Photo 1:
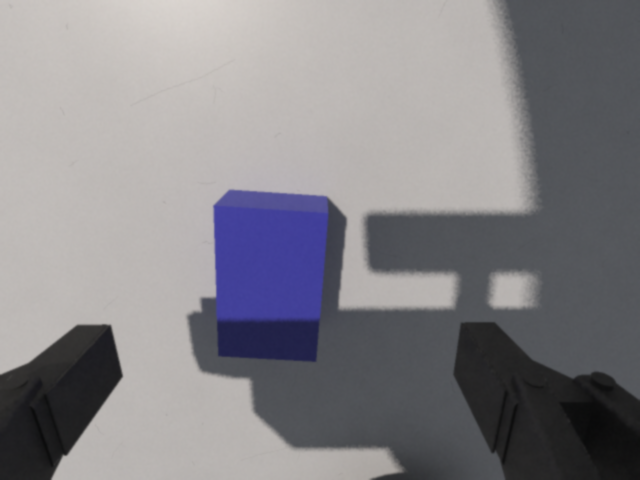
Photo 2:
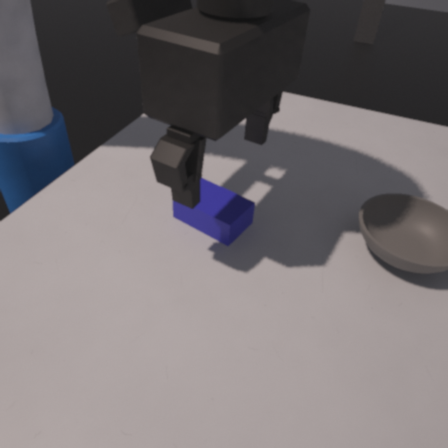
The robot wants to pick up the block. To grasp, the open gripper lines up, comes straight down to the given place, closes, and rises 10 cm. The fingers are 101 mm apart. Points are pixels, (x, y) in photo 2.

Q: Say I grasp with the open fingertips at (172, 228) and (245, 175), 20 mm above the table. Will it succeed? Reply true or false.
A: true
